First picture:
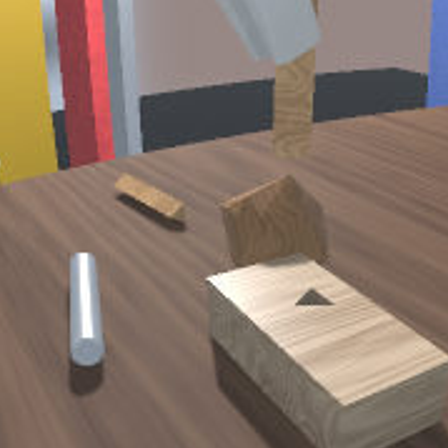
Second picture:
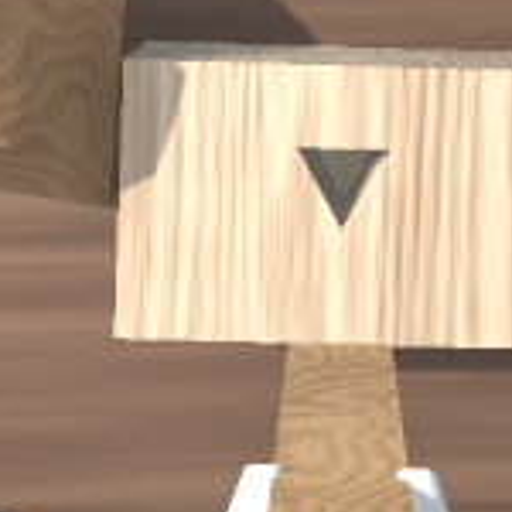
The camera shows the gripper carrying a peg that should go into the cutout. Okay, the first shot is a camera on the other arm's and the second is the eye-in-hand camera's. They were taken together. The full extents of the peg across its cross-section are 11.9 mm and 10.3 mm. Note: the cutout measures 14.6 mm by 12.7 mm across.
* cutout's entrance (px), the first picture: (313, 299)
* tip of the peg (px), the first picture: (290, 154)
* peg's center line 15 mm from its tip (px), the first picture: (292, 108)
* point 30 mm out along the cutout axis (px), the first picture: (316, 223)
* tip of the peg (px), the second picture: (339, 373)
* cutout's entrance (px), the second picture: (344, 176)
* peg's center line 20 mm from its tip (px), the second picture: (339, 438)
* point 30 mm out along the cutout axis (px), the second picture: (343, 223)
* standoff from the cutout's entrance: 56.2 mm
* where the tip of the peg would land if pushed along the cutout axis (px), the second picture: (342, 244)
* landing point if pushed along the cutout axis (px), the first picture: (288, 306)

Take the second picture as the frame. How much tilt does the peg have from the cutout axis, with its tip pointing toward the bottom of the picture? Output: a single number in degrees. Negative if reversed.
2

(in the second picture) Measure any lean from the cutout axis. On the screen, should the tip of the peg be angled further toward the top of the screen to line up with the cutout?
Yes

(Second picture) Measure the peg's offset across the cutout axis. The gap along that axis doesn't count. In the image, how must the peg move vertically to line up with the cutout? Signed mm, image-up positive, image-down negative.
+10.7 mm

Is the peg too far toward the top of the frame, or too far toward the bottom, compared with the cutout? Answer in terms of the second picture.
Too far toward the bottom

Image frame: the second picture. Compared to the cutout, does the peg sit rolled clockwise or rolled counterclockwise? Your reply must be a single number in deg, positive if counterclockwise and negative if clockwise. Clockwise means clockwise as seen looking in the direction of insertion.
0

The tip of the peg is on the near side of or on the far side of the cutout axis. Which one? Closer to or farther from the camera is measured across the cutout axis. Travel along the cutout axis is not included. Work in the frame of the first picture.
near side

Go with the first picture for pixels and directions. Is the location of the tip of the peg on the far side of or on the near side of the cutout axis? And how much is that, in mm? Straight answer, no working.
near side, 6.0 mm
